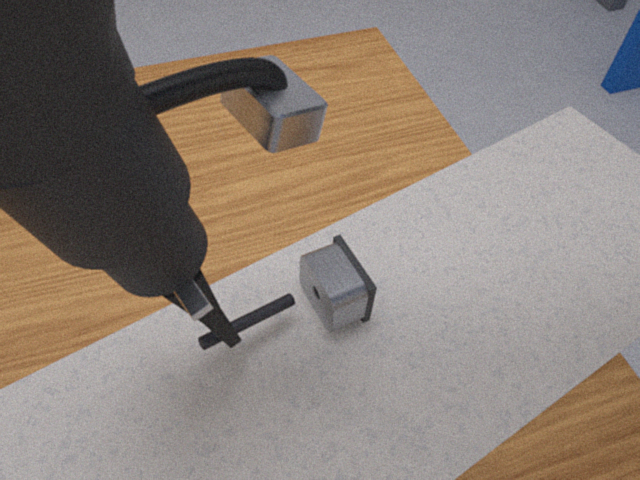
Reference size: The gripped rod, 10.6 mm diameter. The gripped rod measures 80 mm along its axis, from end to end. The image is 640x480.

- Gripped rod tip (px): (291, 298)
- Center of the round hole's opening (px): (316, 293)
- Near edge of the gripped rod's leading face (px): (294, 297)
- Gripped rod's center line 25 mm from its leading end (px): (265, 312)
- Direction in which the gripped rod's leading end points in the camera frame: [0.80, -0.36, 0.48]
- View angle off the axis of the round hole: 73°
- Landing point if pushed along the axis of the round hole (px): (312, 290)
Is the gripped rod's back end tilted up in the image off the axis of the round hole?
No
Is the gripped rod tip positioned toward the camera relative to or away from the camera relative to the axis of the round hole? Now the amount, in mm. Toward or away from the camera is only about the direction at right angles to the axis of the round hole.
Hard to tell from this view: somewhere between 2.0 mm toward and 10.0 mm away. I'd look again from closer, or from another side.
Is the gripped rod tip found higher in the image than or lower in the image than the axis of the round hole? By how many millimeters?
3.2 mm higher
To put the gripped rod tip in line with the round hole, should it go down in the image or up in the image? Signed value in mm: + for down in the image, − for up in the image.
3.2
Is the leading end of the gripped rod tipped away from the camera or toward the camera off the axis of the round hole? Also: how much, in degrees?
10° away
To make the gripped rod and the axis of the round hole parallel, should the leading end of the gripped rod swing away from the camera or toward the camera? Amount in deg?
10° toward
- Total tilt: 11°
